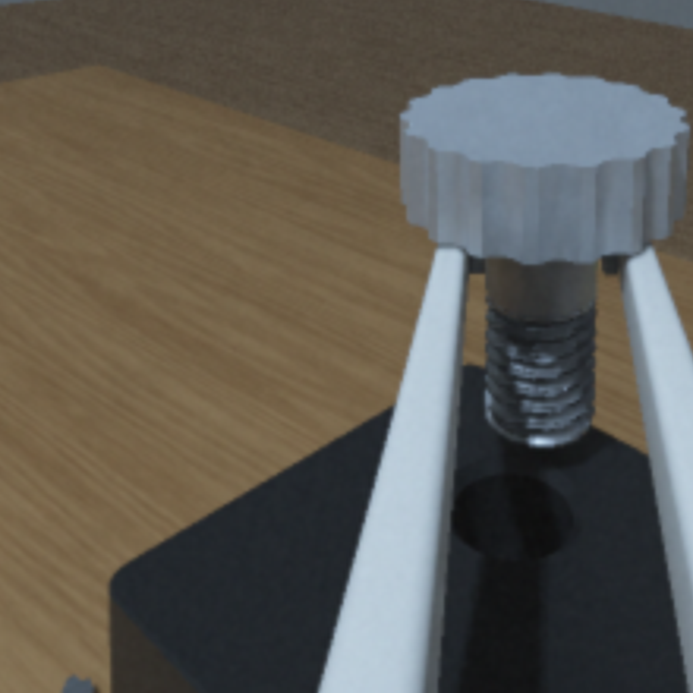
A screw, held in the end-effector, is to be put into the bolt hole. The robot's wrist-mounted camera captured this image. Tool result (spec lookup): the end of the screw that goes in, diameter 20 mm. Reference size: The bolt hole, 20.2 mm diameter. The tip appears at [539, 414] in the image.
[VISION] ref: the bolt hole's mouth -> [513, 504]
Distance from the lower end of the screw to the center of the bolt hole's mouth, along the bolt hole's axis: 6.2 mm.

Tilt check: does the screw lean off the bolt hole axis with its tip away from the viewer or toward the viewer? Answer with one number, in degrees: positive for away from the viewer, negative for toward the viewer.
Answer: 1
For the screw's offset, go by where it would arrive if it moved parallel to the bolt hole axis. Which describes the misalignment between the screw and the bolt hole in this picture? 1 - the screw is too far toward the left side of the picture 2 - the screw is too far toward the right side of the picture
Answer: 2
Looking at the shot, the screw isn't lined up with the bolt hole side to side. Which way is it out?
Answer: Right
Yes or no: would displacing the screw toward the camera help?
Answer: Yes
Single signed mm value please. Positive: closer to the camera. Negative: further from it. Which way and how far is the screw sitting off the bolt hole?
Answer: -16
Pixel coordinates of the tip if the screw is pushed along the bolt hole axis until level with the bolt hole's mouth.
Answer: [537, 445]
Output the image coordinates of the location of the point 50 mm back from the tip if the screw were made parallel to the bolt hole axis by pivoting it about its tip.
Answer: [558, 149]
